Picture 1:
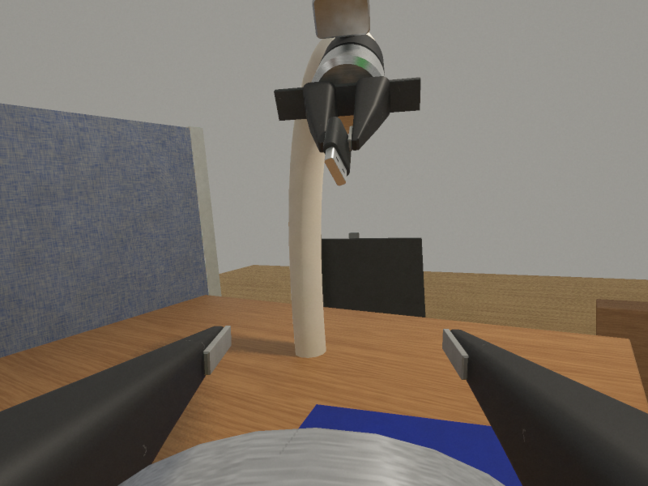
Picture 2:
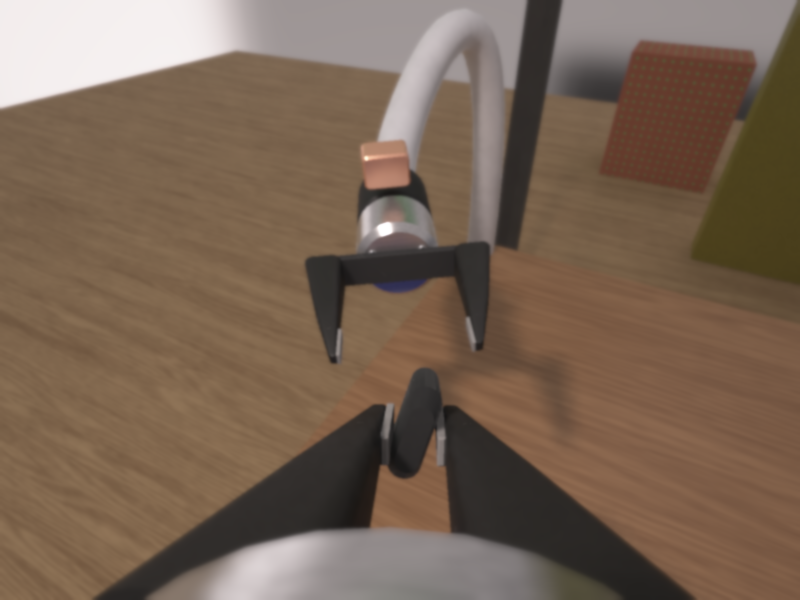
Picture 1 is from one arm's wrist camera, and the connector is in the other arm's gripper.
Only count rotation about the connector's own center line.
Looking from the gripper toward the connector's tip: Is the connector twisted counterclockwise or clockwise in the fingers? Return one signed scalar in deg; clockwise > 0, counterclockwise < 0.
19

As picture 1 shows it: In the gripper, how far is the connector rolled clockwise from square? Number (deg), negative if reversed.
-19

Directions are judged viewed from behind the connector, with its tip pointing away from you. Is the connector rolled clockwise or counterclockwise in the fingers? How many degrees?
clockwise, 19 degrees

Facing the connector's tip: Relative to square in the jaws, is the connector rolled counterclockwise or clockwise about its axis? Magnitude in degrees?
counterclockwise, 19 degrees
